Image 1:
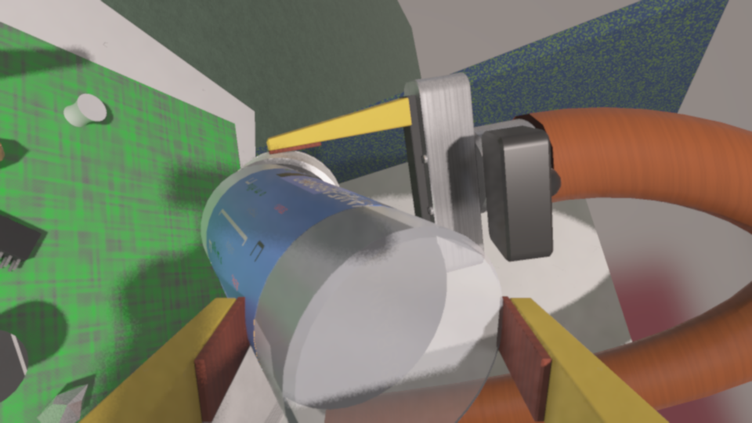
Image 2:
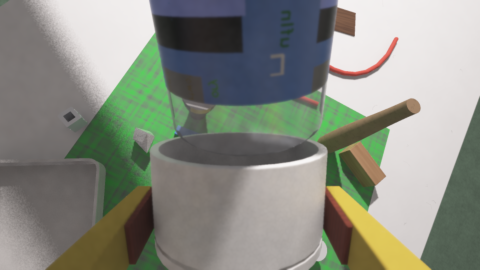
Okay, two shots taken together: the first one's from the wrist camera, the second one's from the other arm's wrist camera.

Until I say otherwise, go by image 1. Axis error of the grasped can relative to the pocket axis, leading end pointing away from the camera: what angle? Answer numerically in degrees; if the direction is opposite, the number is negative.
8
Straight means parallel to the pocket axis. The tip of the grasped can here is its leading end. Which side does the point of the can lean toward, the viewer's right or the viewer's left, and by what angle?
The viewer's left, 20°
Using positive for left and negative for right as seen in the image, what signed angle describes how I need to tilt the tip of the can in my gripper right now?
-20°
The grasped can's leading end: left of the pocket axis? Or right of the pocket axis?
Left
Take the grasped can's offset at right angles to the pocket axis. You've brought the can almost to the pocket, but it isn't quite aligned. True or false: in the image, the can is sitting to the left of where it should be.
True
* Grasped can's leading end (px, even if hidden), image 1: (266, 225)
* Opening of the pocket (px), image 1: (282, 223)
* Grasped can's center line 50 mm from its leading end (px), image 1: (298, 253)
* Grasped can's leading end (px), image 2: (246, 117)
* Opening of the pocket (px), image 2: (238, 144)
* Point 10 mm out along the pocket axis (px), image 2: (238, 121)
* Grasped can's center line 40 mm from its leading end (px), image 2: (243, 21)
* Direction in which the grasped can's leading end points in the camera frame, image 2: [0.04, 0.86, 0.51]
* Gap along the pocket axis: 11.0 mm
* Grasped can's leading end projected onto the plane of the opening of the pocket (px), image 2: (246, 141)
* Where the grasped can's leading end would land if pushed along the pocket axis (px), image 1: (268, 219)
